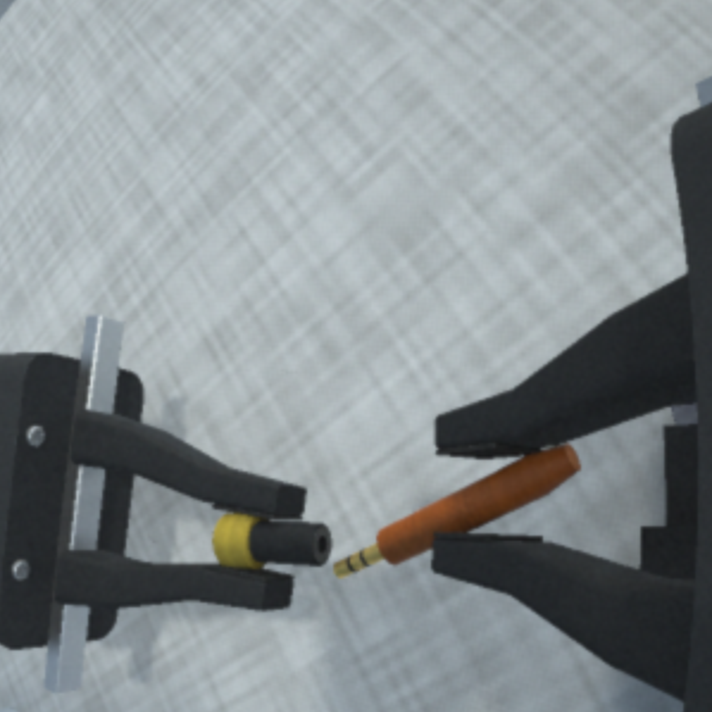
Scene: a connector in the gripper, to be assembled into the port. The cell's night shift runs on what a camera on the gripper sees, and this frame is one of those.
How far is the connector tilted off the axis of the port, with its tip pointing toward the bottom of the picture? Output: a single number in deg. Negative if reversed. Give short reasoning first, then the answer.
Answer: Tip at (337, 571)
50 mm back along its center line: (550, 468)
If it were straight, that would be at (584, 587)
The difference has a component of 114.9 px toward the top of the picture
At about 5.97 px/mm, that's 114.9 / 5.97 = 19.2 mm
Its tail end leans asin(19.2 / 50) = 23° that way, so its tip points toward the bottom of the picture
Answer: 23
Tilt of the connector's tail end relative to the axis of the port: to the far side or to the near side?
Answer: near side
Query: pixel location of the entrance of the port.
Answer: (322, 544)
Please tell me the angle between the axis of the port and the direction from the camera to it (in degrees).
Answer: 60
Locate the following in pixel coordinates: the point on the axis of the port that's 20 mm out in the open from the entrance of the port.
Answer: (413, 549)
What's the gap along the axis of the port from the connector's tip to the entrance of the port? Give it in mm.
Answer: 3.1 mm
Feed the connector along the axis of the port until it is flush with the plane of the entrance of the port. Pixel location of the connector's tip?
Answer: (323, 570)
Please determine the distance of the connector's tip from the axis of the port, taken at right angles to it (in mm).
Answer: 5.3
